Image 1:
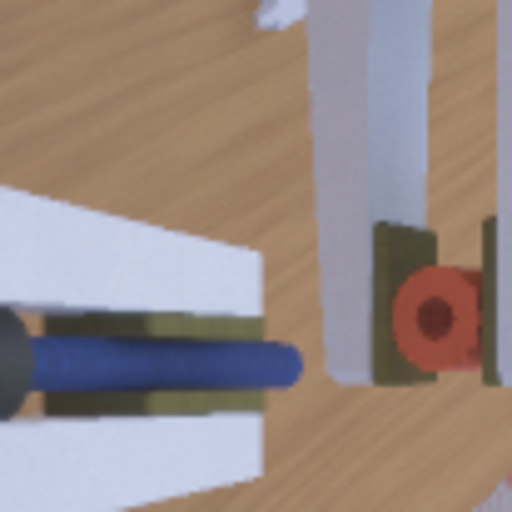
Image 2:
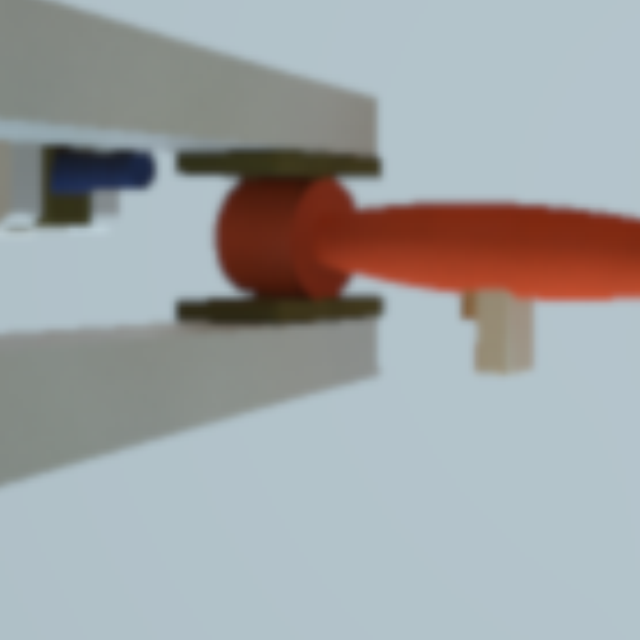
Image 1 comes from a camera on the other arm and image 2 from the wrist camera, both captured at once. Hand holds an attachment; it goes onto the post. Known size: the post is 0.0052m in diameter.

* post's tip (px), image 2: (143, 168)
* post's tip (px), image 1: (284, 365)
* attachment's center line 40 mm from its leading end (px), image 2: (556, 253)
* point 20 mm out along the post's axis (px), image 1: (368, 365)
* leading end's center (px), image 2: (250, 234)

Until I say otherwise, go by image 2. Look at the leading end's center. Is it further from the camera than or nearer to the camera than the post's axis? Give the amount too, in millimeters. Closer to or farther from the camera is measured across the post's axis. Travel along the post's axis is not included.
nearer, 6 mm

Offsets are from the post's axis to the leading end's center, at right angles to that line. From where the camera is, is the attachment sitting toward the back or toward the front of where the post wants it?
front
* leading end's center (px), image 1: (434, 318)

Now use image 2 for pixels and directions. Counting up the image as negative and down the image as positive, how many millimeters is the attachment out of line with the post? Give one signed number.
+8 mm

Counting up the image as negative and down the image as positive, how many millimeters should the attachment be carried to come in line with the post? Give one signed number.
-8 mm

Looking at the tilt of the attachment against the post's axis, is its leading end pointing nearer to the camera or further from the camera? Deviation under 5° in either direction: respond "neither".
neither
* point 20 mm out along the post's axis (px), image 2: (265, 163)
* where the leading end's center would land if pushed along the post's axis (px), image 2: (111, 235)
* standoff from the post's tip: 22 mm
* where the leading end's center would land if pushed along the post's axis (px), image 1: (345, 312)

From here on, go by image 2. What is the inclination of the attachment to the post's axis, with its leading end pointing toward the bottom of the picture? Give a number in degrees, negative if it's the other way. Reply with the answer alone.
-3

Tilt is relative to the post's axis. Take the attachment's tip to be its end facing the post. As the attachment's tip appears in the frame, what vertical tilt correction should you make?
Tip tilted down

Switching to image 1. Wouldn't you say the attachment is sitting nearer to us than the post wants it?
Yes

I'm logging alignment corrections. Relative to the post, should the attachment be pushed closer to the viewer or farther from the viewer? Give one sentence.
It should be pushed farther from the viewer.
